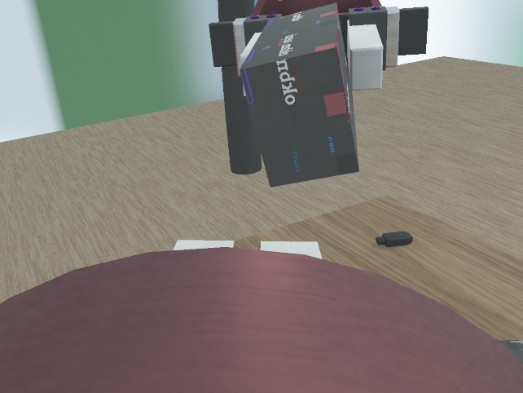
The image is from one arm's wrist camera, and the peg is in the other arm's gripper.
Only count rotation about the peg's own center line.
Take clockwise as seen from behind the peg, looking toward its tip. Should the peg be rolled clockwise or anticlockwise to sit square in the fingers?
anticlockwise
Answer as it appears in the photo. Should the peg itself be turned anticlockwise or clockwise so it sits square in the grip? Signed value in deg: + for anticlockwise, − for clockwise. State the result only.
-9
